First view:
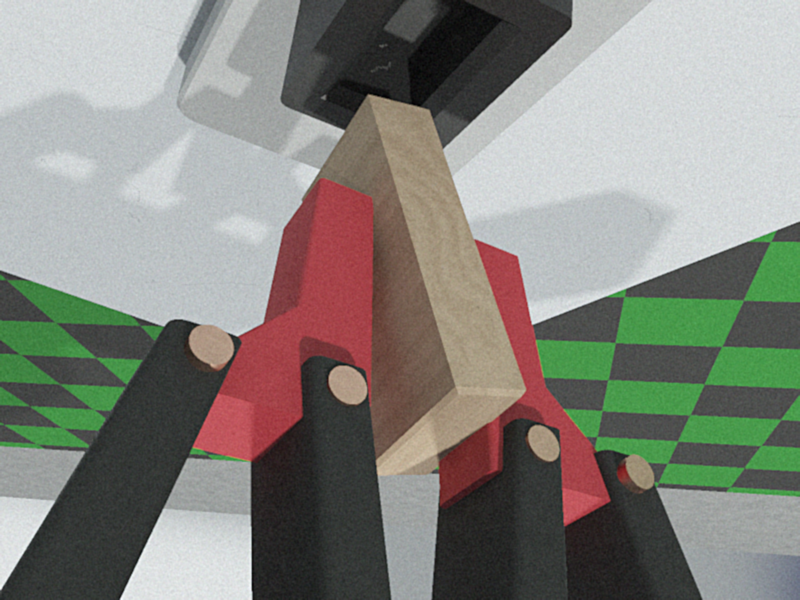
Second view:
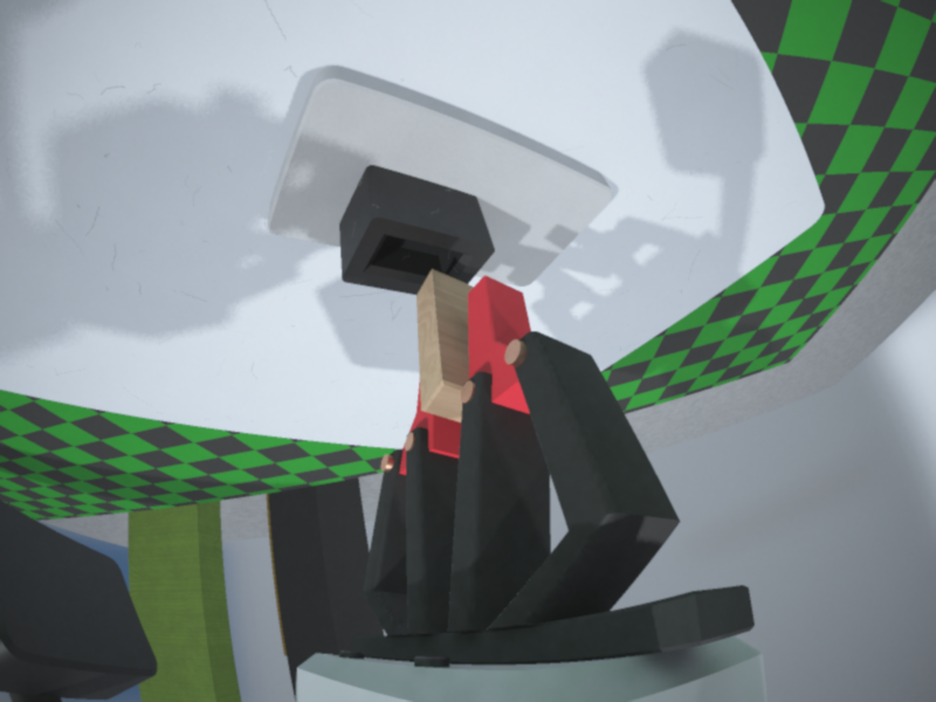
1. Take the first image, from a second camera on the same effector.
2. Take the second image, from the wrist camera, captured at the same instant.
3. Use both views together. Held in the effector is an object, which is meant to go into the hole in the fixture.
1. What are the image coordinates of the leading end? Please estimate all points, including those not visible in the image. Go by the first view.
(361, 153)

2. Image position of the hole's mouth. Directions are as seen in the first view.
(414, 65)

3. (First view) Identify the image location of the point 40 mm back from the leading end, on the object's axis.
(428, 391)

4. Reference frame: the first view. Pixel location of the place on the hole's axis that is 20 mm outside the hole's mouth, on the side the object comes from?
(400, 184)

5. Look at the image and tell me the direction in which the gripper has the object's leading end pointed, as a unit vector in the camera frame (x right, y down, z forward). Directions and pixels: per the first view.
[-0.23, -0.83, 0.52]

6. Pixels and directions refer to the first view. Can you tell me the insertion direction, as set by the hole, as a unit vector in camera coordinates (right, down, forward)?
[0.10, -0.89, 0.44]

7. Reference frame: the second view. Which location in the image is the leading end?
(457, 295)

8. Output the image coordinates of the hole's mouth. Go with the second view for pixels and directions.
(418, 264)

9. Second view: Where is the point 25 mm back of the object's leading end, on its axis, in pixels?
(466, 349)

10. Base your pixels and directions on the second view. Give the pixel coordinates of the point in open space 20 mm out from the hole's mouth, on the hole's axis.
(429, 319)

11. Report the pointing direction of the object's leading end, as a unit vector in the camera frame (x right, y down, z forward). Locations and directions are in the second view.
[-0.11, -0.64, 0.76]

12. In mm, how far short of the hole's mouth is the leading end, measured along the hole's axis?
8.3 mm

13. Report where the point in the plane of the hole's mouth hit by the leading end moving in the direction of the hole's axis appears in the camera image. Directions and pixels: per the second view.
(452, 274)

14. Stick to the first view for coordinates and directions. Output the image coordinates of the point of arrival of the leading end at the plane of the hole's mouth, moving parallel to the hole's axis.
(368, 108)

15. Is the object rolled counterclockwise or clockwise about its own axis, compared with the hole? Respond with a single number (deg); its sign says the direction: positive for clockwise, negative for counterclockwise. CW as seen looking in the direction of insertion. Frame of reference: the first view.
+2

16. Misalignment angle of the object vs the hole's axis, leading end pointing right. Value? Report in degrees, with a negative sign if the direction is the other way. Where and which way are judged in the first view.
-18

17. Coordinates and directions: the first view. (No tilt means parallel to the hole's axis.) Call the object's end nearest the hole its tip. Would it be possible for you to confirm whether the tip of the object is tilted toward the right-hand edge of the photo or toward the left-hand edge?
It is tilted toward the left-hand edge.

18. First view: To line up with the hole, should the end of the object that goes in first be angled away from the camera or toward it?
toward

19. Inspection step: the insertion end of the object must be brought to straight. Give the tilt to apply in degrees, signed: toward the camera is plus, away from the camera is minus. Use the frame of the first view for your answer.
8°

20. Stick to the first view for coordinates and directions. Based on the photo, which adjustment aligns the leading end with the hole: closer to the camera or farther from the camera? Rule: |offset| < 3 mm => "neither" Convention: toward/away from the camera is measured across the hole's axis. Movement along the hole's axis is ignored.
closer

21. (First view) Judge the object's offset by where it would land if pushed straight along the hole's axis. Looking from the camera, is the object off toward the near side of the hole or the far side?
Far side

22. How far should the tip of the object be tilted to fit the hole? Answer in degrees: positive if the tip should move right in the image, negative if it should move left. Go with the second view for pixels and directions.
-3°

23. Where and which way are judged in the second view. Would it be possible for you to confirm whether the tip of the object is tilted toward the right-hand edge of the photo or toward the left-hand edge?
It is tilted toward the right-hand edge.

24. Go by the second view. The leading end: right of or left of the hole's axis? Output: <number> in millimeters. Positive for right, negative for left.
+9.2
